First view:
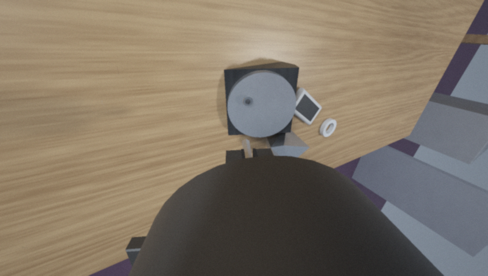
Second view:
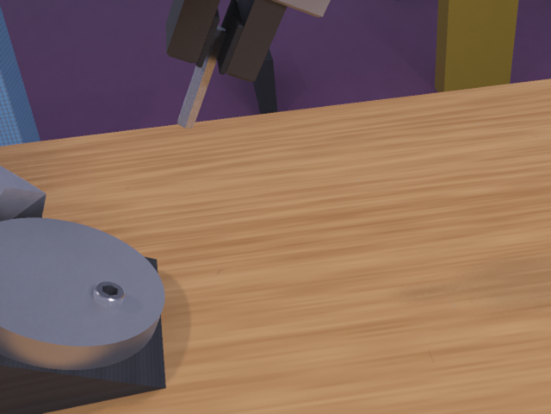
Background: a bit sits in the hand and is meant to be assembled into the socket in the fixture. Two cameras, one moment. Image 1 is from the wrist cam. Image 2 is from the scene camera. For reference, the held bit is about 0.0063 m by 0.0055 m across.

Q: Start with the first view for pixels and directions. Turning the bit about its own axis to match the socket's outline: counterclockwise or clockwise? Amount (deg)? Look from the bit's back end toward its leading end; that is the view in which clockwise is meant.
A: counterclockwise, 5 degrees
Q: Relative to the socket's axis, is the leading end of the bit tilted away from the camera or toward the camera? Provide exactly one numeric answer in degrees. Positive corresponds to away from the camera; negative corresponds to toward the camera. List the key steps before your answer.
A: Leading end at (245, 141)
20 mm back along its center line: (247, 157)
If it were straight, that would be at (247, 157)
The difference has a component of 0.0 px toward the camera
At about 1.12 px/mm, that's 0.0 / 1.12 = 0.0 mm
Its back end leans asin(0.0 / 20) = 0° that way
Answer: 0
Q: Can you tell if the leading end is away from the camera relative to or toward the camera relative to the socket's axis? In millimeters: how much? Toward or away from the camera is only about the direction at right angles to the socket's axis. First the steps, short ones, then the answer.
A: The first view: leading end at (245, 141), socket at (247, 101)
The second view: leading end at (184, 125), socket at (110, 290)
Let g be the gap along the axis, d the offset away from the first view's camera, and s the offset to the right in the first view
s ≈ -8.9 mm
In the first view it looks 30.1 mm out along the axis: 0.37 g + 0.93 d + 0.05 s = 30.1
In the second view it looks 60.2 mm out along the axis: 0.81 g + 0.55 d - 0.19 s = 60.2
Solving: g = 68.4 mm, d = 5.6 mm
Answer: away, 5.6 mm
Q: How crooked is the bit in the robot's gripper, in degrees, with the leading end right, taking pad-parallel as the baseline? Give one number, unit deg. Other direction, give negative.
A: 0
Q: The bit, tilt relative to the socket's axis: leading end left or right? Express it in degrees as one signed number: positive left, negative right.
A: 0
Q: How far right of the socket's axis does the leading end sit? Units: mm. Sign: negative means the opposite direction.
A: -8.9
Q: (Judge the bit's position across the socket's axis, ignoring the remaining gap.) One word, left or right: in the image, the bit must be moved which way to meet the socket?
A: right
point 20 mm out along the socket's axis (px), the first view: (249, 109)
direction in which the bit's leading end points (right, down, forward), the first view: [-0.07, -0.53, 0.85]
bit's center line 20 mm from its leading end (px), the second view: (203, 71)
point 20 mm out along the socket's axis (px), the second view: (124, 246)
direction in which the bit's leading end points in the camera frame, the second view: [-0.36, 0.84, 0.41]
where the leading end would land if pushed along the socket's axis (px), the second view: (130, 282)
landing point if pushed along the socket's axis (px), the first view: (240, 108)
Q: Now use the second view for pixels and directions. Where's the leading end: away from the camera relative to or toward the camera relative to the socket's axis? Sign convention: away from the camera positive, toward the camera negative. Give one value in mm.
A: 8.6
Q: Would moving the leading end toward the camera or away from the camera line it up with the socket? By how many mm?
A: toward, 8.6 mm
